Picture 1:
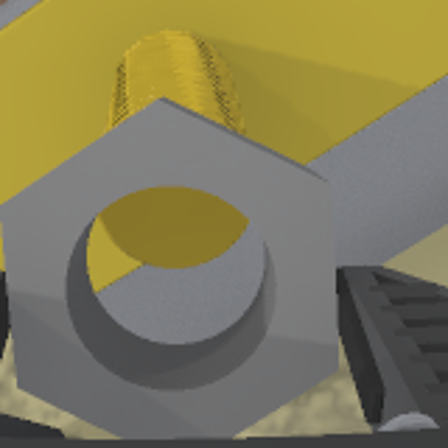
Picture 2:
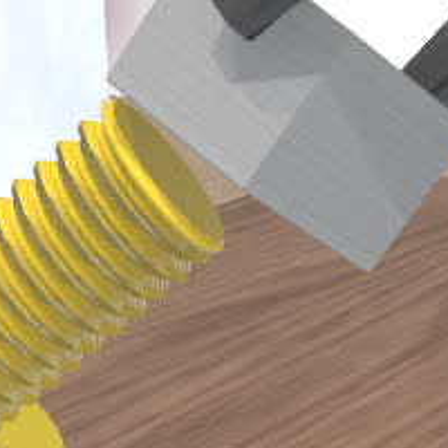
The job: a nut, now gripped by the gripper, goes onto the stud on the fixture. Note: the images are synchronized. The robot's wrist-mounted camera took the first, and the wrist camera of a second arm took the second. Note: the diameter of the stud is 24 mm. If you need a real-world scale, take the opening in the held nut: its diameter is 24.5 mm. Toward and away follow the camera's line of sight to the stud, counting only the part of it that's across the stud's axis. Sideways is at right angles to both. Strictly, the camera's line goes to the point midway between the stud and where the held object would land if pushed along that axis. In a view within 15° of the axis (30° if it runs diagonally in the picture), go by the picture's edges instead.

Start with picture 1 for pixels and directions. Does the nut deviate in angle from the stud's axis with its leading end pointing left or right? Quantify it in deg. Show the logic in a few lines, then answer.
Leading end at [175, 258]
20 mm back along its center line: [170, 290]
If it were straight, that would be at [176, 335]
The difference has a component of 5.3 px left
At about 8.55 px/mm, that's 5.3 / 8.55 = 0.6 mm
Its tail end leans asin(0.6 / 20) = 2° that way, so its leading end points right
Final answer: right, 2°
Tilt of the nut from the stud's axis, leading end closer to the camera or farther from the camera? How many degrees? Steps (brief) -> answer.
If it were straight, the nut would be seen about 27° from end-on
It's seen about 11° from end-on
Its tail end leans 27 - 11 = 16° closer to the camera, so its leading end points farther from the camera
Final answer: farther, 16°
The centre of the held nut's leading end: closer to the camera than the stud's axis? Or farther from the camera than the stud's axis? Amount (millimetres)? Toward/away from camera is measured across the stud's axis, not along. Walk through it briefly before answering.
Picture 1: leading end at [175, 258], stud at [174, 199]
Picture 2: leading end at [237, 168], stud at [170, 171]
Let g be the gap along the axis, d the offset away from picture 1's camera, and s the offset to the right in picture 1
s ≈ 0.0 mm
In picture 1 it looks 8.1 mm out along the axis: 0.4 g + 0.92 d = 8.1
In picture 2 it looks 6.7 mm out along the axis: 0.98 g - 0.1 d + 0.19 s = 6.7
Solving: g = 7.4 mm, d = 5.6 mm
Final answer: farther, 5.6 mm
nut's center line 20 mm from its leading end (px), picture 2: [334, 28]
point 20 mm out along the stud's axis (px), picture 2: [293, 66]
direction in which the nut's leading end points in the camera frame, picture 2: [-0.58, 0.75, 0.31]
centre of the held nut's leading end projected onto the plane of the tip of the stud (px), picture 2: [191, 206]
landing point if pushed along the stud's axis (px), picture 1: [175, 235]
